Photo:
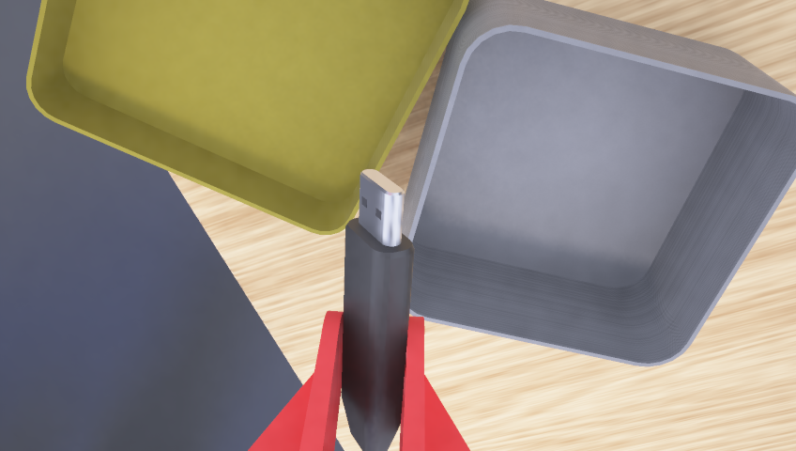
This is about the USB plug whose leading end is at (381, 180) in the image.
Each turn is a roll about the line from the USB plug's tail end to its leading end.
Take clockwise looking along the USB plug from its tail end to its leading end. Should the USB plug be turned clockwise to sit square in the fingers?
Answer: No
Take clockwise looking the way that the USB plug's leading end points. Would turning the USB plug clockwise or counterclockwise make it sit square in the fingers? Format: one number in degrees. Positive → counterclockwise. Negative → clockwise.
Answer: 31
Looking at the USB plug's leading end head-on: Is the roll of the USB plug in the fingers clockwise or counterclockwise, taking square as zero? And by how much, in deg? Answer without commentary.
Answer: 31° counterclockwise
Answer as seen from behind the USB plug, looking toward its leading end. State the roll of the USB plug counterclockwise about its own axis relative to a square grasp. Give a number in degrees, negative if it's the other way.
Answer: -31
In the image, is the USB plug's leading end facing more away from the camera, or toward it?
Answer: Toward
